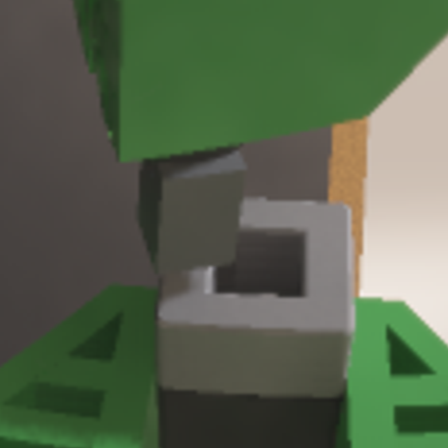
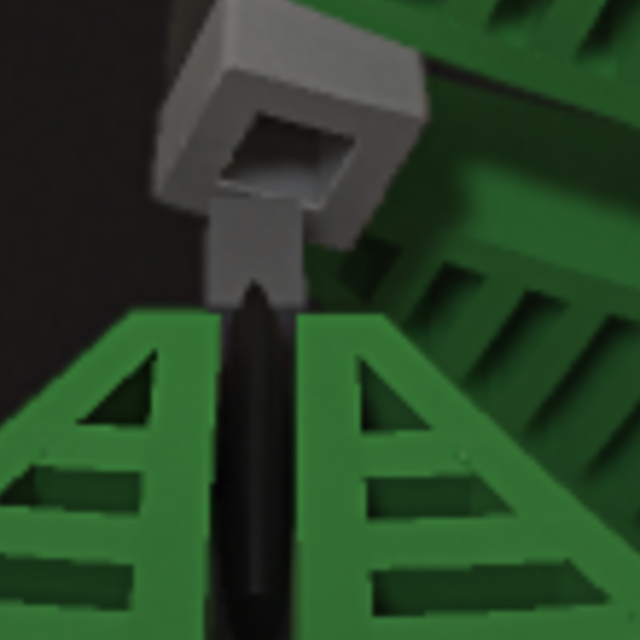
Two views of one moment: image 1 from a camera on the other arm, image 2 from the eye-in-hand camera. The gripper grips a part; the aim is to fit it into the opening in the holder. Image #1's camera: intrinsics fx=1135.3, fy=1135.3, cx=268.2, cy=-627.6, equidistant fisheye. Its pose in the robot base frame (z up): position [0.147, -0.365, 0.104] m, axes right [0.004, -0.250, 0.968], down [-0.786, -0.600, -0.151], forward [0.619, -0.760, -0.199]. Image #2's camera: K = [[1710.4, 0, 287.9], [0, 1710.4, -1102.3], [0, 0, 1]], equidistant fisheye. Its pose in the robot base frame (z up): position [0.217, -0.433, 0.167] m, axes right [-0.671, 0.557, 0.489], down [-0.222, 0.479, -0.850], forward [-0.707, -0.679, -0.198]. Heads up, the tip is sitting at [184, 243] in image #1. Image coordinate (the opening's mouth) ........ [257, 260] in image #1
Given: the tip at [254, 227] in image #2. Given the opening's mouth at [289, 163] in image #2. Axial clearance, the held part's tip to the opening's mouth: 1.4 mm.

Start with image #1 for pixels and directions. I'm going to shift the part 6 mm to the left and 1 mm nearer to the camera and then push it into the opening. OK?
Not yet. That move goes the wrong way. Swing the part's rear end 3° to the left, pivoting on its tip. Twist it 20° clockwise, as seen from its rear end. Shift the part 6 mm to the right and 1 mm nearer to the camera. Then guide it straight in.
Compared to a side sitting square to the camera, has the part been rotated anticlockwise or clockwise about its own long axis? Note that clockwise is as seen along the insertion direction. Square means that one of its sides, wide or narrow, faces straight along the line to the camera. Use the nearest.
anticlockwise
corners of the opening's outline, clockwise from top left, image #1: [216, 227], [303, 231], [302, 295], [209, 290]
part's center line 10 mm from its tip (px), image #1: [192, 159]
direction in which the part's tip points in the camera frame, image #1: [-0.10, 0.99, 0.11]
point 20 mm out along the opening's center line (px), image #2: [289, 376]
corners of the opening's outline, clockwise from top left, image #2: [259, 115], [357, 142], [318, 207], [222, 182]
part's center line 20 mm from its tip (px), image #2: [254, 433]
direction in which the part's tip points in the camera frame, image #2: [-0.02, 0.07, 1.00]
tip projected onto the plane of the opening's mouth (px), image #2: [254, 214]
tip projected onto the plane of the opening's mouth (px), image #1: [184, 253]
